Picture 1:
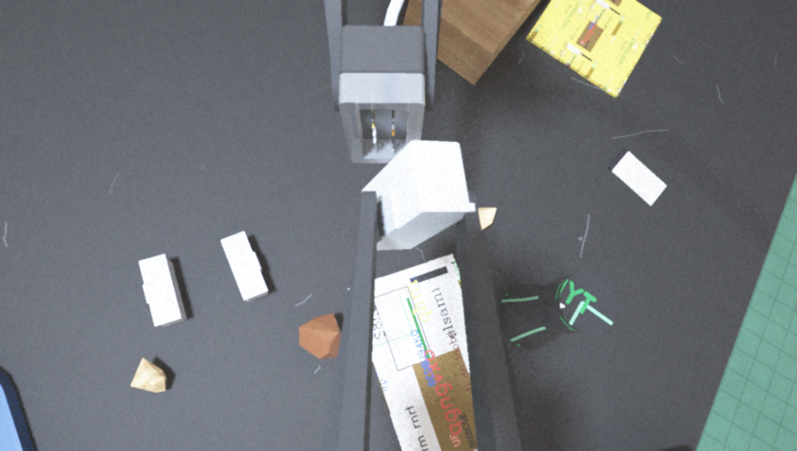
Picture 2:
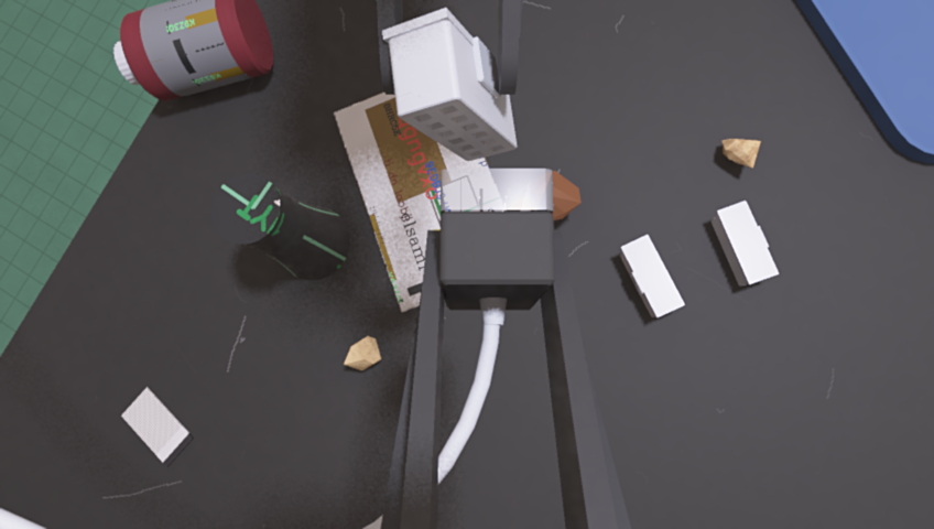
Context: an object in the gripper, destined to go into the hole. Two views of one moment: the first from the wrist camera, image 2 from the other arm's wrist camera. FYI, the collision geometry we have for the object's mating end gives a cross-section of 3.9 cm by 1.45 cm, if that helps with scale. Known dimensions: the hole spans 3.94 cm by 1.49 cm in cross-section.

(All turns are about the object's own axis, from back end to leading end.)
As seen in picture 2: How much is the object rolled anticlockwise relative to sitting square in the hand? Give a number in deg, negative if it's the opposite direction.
23
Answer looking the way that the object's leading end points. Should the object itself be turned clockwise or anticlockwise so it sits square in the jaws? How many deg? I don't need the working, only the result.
anticlockwise, 23 degrees
